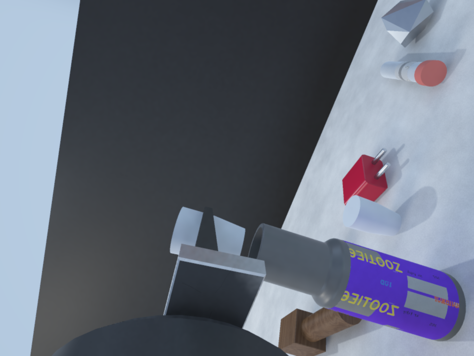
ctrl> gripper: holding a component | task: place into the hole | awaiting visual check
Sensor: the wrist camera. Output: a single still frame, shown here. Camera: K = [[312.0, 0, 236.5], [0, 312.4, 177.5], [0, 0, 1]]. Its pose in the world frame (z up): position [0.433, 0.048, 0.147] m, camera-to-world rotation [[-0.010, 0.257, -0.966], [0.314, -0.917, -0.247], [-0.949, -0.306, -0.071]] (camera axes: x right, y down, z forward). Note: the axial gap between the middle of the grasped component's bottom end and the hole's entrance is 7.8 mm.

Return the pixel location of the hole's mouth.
(254, 249)
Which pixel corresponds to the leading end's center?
(241, 245)
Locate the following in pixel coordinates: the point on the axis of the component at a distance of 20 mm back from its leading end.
(206, 236)
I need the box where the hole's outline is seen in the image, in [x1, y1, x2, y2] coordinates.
[247, 226, 262, 271]
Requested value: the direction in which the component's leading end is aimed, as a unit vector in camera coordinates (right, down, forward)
[0.97, 0.24, 0.01]
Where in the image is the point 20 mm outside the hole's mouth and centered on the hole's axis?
(220, 238)
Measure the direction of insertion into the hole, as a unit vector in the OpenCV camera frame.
[0.95, 0.31, 0.07]
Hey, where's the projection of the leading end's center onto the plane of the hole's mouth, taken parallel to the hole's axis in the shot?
(254, 249)
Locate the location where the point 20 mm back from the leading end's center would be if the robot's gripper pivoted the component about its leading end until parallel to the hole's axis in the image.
(206, 234)
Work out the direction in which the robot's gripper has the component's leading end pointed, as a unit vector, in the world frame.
[0.04, 0.08, -1.00]
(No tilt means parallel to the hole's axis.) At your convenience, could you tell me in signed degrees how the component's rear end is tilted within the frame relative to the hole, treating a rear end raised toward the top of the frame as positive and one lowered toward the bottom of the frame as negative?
-3.3°
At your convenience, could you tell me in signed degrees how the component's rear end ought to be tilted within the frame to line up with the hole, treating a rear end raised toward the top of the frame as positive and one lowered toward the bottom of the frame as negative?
+3.3°
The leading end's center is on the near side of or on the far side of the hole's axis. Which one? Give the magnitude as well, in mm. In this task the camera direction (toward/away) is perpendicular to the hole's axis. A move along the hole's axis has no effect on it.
Hard to tell from this view: probably between 9.0 mm to the near side and 3.0 mm to the far side. A closer look or another angle would help.
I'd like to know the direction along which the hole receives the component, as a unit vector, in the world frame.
[0.00, 0.00, -1.00]
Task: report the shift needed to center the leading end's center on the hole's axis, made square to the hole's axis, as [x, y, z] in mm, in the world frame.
[0.2, 0.2, 0.0]
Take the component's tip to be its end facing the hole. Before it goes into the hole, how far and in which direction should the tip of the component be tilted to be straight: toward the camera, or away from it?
4.0° away from the camera
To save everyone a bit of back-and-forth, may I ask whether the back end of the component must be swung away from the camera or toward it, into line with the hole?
Toward
